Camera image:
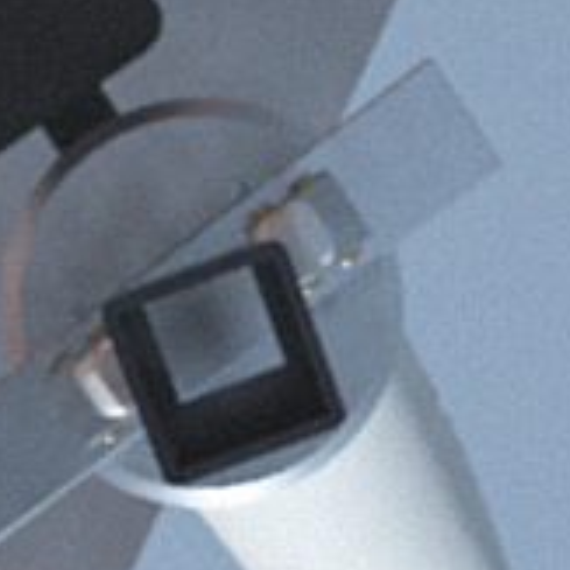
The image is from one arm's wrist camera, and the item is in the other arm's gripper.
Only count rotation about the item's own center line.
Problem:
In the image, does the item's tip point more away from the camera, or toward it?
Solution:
Toward

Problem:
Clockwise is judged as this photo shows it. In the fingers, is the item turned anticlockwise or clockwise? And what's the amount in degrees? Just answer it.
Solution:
Clockwise, 16°

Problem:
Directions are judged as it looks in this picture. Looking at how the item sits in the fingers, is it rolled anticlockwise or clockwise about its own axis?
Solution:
Clockwise

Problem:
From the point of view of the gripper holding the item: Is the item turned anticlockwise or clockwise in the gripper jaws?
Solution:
Anticlockwise
